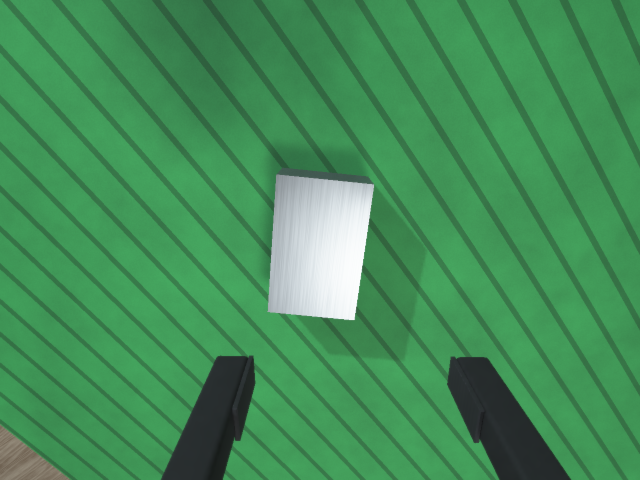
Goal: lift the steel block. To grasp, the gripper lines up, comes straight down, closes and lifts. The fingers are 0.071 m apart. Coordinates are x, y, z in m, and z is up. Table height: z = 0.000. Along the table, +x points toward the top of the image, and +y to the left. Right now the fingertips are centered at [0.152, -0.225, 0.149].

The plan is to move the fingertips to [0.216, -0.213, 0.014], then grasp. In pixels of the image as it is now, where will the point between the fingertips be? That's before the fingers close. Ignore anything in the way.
[321, 157]

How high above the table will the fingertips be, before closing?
0.014 m

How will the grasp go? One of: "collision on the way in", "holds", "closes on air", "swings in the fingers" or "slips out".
closes on air
